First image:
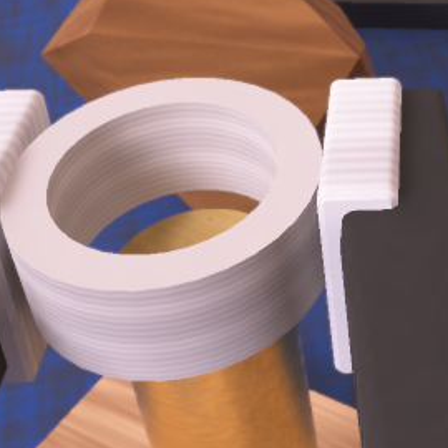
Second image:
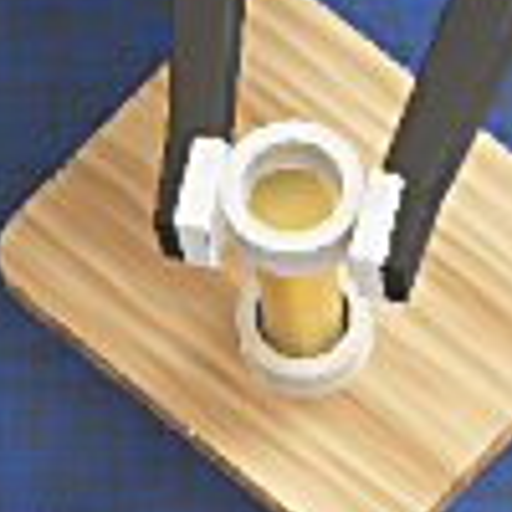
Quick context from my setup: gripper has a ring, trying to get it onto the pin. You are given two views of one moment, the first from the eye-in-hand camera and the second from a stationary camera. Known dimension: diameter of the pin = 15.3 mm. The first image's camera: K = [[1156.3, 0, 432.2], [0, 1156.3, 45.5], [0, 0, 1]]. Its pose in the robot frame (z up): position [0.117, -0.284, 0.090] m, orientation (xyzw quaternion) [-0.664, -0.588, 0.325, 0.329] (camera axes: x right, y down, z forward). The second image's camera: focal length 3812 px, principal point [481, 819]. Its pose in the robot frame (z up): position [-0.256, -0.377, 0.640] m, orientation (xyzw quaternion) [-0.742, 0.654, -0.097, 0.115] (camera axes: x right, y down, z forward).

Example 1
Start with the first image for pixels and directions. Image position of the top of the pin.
[197, 270]
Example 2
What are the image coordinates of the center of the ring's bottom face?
[184, 262]
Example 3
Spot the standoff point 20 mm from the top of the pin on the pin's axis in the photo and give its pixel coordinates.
[154, 82]
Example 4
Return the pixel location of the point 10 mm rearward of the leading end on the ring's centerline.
[164, 174]
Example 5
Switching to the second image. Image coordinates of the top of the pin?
[290, 207]
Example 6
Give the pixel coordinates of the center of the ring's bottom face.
[295, 212]
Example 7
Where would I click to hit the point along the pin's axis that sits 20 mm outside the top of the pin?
[283, 155]
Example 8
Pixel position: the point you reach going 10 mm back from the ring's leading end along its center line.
[292, 186]
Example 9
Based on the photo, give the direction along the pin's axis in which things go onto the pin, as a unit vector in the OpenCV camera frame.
[0.01, 0.30, 0.95]
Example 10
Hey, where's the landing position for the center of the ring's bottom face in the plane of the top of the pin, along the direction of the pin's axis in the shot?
[295, 212]
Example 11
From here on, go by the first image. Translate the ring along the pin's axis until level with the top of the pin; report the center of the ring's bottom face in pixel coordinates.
[185, 264]
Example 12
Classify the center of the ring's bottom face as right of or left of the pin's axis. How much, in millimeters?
Left, 0.8 mm
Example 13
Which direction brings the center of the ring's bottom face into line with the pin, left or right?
Right
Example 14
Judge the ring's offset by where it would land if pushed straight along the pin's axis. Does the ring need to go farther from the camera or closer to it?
Closer to the camera, by 1.1 mm.
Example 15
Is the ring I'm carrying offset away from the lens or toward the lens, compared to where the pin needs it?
It's offset away from the lens.
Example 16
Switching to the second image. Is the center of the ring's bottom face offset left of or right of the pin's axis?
Right
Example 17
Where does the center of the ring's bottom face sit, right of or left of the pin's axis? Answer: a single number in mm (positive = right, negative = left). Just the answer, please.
0.8
